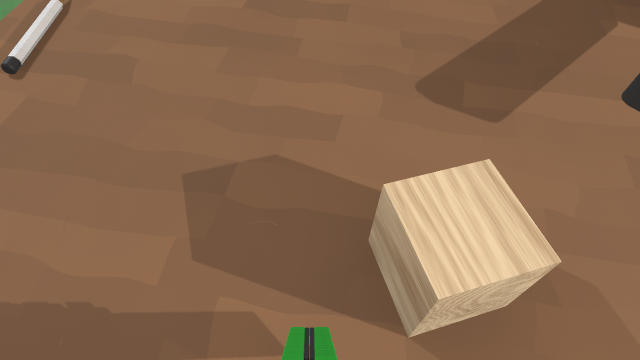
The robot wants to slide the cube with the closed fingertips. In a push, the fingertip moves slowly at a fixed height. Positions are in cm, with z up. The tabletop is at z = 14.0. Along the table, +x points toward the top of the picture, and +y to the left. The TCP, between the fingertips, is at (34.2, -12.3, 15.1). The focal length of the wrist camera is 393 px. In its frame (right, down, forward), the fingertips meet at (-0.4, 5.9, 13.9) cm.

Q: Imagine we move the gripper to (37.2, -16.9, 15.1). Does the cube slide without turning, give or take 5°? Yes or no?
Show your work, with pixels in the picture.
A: The push goes from (309, 346) to (425, 266).
In the picture, it goes mostly right.
The center of mass is at (448, 249). Projected to the push's height, it's at (440, 261).
The push's line passes through the center of mass.
Pushing right, through the center of mass, slides it with almost no turn.
Answer: Yes
